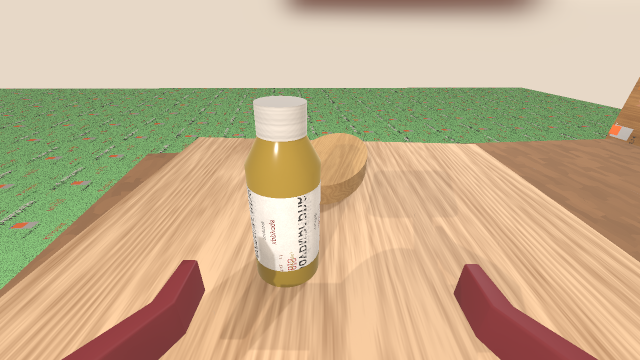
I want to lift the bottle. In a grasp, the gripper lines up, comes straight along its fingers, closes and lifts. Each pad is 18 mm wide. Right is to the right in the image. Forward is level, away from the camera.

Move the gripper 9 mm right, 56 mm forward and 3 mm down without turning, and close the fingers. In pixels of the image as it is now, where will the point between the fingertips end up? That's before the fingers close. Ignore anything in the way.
[342, 206]

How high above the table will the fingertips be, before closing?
56 mm

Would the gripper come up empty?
Yes.
